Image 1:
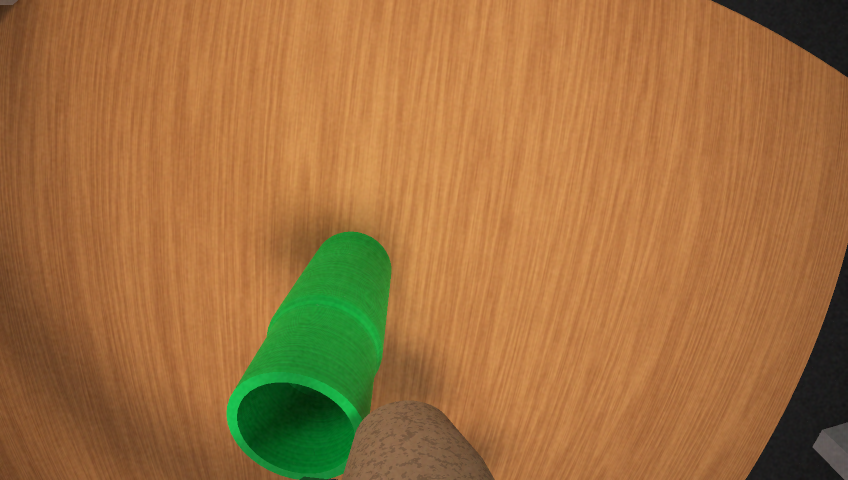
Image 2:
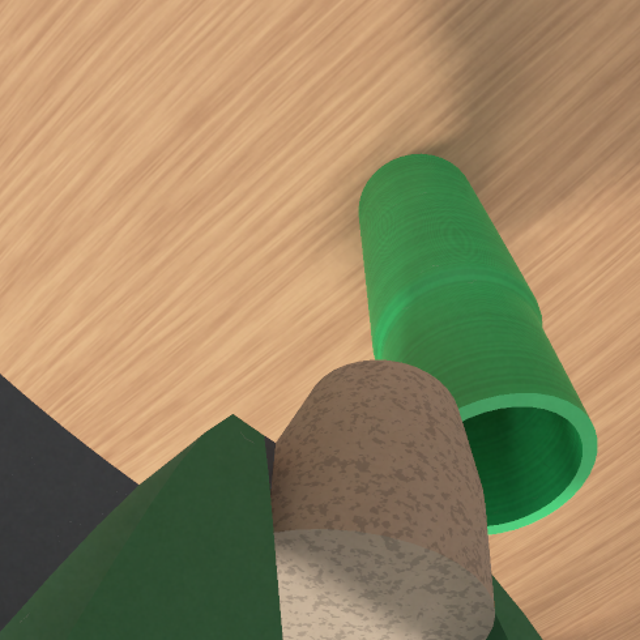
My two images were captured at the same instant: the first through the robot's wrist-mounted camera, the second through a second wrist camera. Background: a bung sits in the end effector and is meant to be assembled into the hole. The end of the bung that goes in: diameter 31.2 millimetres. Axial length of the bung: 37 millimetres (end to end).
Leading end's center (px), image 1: (404, 442)
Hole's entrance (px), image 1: (294, 431)
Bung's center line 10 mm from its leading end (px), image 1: (410, 468)
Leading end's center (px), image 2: (381, 421)
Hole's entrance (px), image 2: (500, 471)
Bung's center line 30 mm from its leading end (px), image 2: (356, 571)
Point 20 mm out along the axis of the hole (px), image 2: (525, 555)
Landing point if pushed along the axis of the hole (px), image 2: (380, 406)
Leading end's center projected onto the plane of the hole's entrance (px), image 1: (404, 432)

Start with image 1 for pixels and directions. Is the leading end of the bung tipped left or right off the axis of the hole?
Left

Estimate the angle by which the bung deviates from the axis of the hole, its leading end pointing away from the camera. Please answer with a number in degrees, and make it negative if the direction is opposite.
+7

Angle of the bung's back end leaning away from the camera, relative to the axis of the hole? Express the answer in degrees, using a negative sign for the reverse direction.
-7

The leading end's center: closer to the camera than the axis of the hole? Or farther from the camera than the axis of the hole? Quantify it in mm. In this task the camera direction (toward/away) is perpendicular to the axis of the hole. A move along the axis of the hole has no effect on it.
Closer, 7.0 mm

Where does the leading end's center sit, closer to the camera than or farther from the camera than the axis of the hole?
Closer

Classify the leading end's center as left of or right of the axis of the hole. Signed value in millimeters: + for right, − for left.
+27.4

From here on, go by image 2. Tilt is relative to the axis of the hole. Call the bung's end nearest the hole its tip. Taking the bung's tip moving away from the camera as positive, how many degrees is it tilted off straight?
3°
